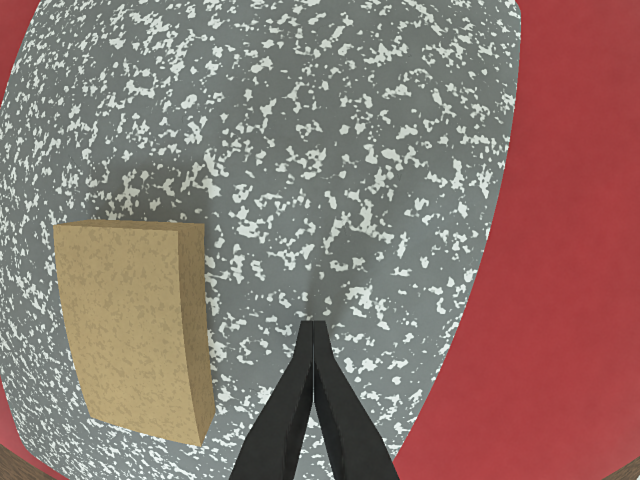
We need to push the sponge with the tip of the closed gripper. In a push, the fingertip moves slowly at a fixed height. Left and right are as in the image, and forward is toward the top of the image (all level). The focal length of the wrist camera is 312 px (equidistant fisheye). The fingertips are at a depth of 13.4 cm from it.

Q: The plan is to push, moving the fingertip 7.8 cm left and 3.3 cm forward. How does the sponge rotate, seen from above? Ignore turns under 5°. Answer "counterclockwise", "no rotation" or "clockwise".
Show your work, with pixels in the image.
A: The push goes from (313, 341) to (144, 267).
In the image, it goes mostly left.
The center of mass is at (134, 333). Projected to the push's height, it's at (141, 327).
The push's line passes above the center of mass.
Pushing left, above the center of mass, turns it counterclockwise.
Answer: counterclockwise

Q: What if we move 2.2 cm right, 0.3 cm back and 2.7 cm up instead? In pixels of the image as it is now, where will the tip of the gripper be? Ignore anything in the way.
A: (372, 379)

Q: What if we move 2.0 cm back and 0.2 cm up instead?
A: (313, 381)
